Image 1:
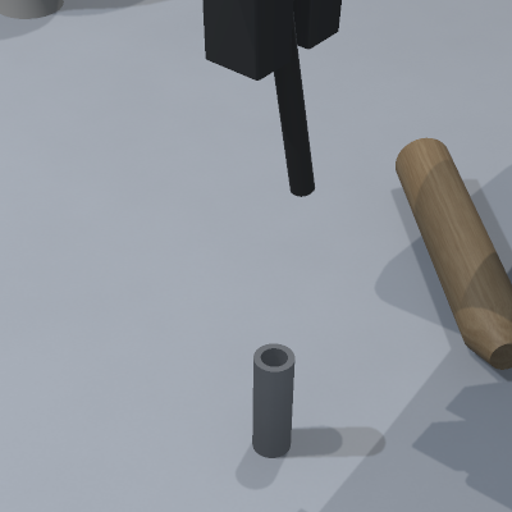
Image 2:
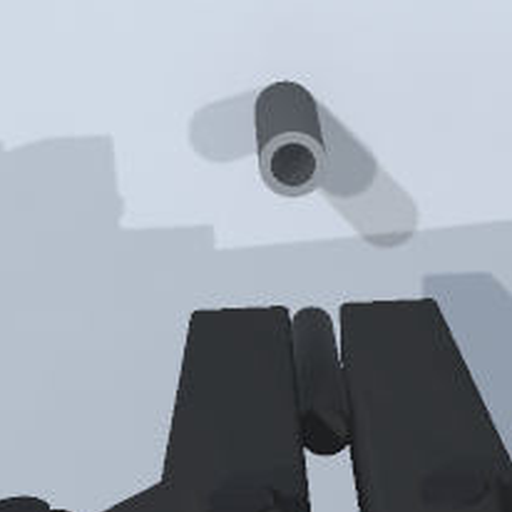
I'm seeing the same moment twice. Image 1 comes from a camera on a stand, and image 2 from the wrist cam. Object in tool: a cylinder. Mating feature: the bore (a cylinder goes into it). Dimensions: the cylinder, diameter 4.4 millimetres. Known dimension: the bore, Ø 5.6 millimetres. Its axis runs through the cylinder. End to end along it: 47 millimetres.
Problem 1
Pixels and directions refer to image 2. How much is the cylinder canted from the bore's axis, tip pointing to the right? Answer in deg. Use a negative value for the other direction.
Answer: 0.0
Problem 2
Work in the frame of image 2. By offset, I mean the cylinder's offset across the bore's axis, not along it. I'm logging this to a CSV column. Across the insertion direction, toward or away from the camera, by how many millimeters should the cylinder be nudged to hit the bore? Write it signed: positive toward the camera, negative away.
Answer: 5.1
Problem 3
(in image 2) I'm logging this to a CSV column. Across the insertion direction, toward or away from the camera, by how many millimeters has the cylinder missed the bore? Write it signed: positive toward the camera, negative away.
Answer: -5.1
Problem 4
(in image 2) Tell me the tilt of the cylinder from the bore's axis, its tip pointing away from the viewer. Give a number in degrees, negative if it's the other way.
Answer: 10.4
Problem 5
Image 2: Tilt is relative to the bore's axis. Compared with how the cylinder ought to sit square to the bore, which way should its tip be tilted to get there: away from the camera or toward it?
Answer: Toward it
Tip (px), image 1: [303, 191]
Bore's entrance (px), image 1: [274, 357]
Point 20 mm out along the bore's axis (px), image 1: [276, 281]
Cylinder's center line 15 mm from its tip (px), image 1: [292, 113]
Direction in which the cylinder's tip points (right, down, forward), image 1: [0.12, 0.79, 0.60]
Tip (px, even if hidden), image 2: [311, 326]
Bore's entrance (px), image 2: [293, 164]
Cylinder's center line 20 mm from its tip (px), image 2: [316, 365]
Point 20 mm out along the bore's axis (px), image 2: [300, 213]
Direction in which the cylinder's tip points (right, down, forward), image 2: [-0.06, -0.17, 0.98]
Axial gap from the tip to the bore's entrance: 43.1 mm
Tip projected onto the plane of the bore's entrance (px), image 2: [294, 204]
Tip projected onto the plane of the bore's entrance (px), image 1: [294, 368]
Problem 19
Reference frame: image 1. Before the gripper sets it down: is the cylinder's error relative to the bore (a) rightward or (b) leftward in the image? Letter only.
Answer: a
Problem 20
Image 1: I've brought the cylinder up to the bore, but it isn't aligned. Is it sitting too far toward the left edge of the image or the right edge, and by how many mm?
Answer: The right edge, 4.2 mm
